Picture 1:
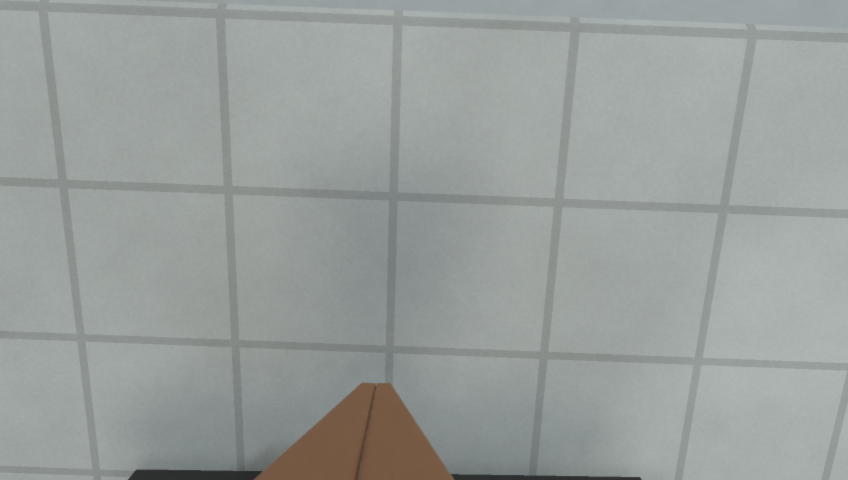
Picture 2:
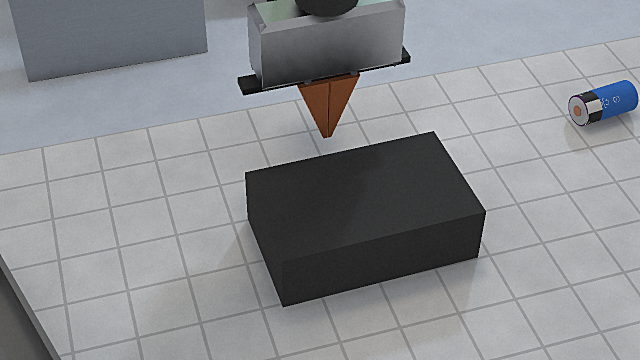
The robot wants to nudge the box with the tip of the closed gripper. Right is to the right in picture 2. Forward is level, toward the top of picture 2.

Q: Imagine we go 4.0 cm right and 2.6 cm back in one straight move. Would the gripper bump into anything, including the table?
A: Yes
